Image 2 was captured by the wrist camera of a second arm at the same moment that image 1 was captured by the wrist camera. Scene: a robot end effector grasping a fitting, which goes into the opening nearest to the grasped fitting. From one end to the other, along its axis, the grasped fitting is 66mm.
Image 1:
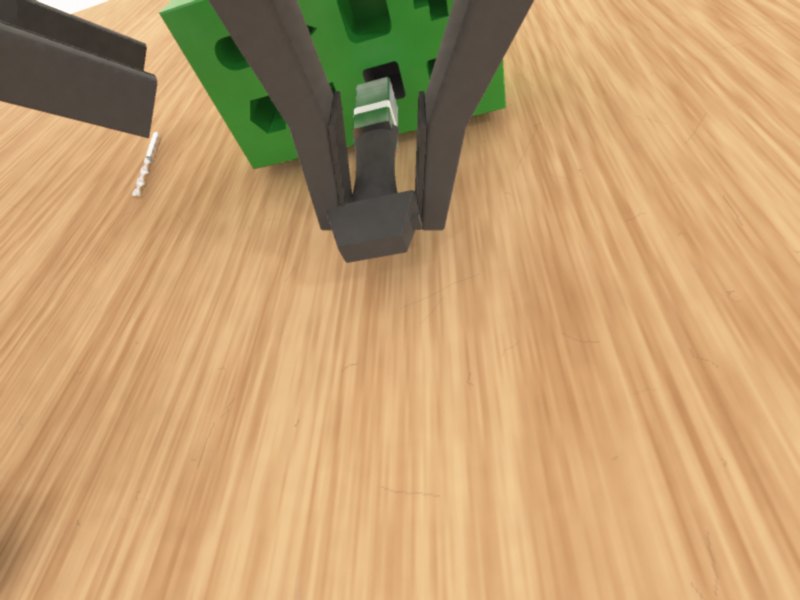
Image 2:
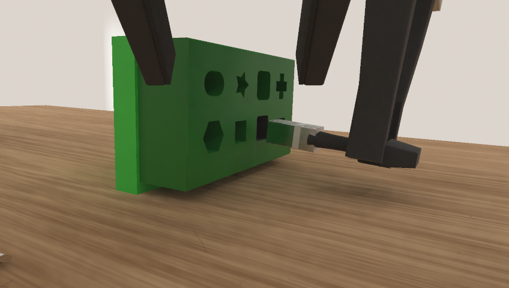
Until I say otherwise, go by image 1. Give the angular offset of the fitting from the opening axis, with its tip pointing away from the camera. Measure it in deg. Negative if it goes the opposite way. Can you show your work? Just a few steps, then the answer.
If it were straight, the fitting would be seen about 25° from end-on
It's seen about 30° from end-on
Its back end leans 30 - 25 = 5° away from the camera, so its tip points towards the camera
Answer: -5
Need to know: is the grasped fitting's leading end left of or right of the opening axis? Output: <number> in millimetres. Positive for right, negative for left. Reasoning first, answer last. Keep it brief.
Tip at (377, 96), opening at (384, 84)
Gap along the axis ≈ 6.5 mm
Pushed straight in, it lands at (377, 87)
Its miss has a component of 6.2 px left
Scale that way ≈ 3.02 px/mm
Offset = 6.2 / 3.02 = 2.1 mm
Answer: -2.1
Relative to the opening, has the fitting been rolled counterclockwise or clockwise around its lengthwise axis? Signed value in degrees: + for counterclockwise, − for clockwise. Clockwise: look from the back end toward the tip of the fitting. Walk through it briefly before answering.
Across its tip, its midline runs from (361, 100) to (392, 92)
Matched to the opening, that would run from (361, 100) to (392, 92)
So it's rolled about 0°
Answer: 0
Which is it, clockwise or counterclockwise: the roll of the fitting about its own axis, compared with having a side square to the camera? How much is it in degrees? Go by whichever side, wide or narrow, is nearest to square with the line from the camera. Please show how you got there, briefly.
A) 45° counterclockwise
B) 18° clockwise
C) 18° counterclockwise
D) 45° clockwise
Across its tip, its midline runs from (361, 100) to (392, 92)
Square to the camera, that would run from (361, 95) to (393, 97)
So it's rolled about 18° counterclockwise
Answer: C
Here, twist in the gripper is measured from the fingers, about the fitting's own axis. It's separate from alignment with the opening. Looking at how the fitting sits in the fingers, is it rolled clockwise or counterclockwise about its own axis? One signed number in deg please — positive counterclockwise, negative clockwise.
14
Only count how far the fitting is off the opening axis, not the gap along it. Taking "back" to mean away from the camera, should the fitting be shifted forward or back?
forward
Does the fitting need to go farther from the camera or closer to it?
Closer to the camera, by 1.3 mm.
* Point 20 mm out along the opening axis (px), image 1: (382, 113)
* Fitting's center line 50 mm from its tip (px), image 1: (374, 203)
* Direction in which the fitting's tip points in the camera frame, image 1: [-0.01, -0.82, 0.57]
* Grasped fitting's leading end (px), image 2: (271, 130)
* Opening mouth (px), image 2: (262, 127)
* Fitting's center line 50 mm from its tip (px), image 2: (378, 150)
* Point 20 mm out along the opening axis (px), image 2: (300, 131)
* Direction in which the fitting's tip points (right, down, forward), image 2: [-0.87, -0.19, 0.46]
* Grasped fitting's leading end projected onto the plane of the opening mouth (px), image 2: (260, 129)
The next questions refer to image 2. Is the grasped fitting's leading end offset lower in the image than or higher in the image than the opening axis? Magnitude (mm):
Lower, 0.8 mm
